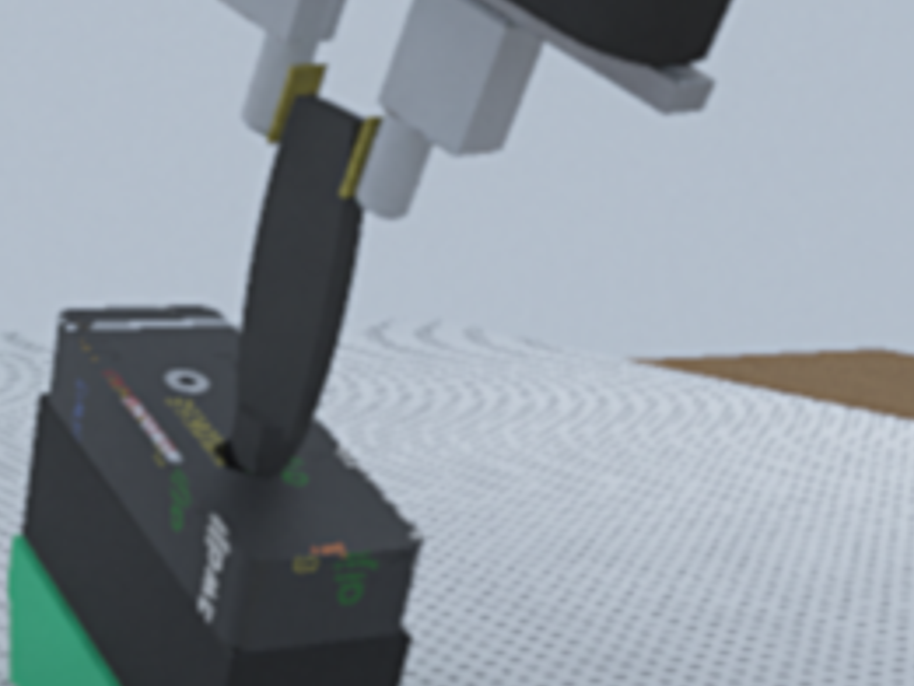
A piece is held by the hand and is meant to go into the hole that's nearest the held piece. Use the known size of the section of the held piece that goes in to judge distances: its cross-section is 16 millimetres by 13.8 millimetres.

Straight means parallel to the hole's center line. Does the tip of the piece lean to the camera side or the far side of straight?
It leans to the camera side, by 3°.
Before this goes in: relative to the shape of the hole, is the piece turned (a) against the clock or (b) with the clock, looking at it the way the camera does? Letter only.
a
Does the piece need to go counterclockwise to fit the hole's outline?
No
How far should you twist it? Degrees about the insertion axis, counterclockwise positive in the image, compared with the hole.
-17
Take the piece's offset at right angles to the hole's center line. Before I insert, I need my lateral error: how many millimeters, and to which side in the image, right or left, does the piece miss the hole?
2.8 mm, right
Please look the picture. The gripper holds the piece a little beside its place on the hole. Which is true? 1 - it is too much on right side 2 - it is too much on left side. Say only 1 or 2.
1
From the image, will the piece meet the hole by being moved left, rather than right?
Yes
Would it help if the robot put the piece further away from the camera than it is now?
Yes
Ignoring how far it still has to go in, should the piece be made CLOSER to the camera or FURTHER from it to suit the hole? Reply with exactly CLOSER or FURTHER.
FURTHER
